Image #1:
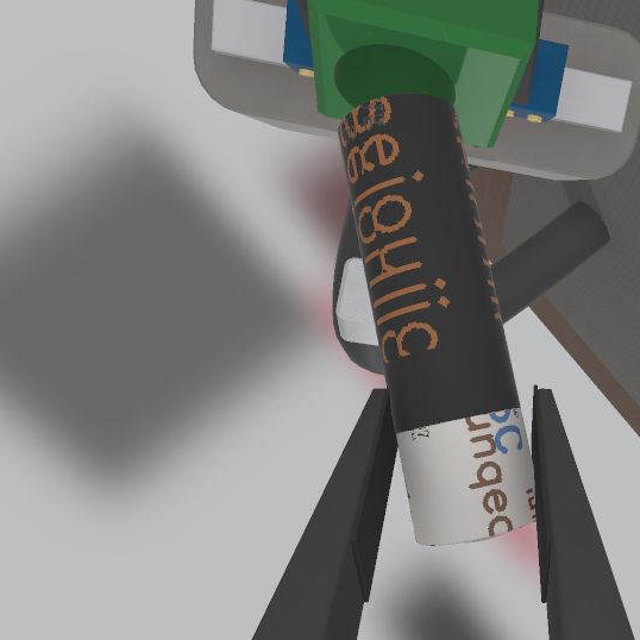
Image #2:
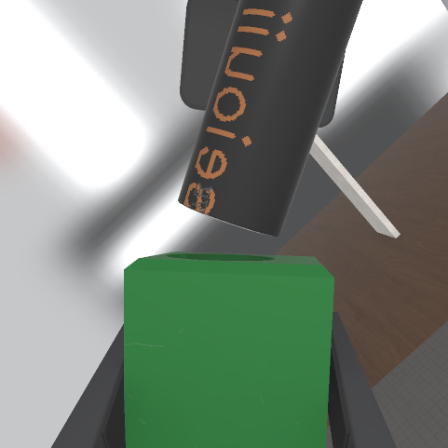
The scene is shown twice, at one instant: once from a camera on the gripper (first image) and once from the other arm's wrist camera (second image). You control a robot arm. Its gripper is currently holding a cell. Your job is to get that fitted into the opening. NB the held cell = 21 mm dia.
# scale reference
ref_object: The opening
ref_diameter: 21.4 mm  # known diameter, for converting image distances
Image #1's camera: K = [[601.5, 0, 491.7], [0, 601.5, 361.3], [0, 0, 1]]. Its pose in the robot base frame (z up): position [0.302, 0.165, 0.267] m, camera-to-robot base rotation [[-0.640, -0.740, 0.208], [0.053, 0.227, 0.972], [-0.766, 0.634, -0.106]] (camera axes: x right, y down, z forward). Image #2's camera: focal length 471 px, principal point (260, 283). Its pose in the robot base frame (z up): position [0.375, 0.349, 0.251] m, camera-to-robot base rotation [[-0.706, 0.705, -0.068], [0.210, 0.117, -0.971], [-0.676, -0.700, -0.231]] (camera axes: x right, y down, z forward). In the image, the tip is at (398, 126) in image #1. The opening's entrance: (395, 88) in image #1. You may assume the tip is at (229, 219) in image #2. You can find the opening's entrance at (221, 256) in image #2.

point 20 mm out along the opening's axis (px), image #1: (382, 191)
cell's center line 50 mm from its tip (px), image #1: (456, 407)
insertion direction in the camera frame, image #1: [0.08, -0.97, 0.22]
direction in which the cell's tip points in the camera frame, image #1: [-0.21, -0.97, 0.11]
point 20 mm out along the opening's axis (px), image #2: (223, 153)
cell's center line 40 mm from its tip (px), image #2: (298, 9)
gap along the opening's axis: 7.3 mm
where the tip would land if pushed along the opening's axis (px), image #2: (228, 257)
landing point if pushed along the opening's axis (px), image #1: (403, 89)
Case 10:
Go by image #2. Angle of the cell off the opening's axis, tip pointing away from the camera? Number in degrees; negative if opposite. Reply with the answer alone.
+5
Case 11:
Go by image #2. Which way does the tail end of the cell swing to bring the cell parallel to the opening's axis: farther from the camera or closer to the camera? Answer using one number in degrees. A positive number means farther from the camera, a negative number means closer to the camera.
+5
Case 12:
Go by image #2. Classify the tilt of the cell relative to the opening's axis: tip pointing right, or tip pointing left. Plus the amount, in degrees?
left, 17°
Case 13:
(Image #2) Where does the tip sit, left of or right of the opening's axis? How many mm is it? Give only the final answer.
right, 1.4 mm
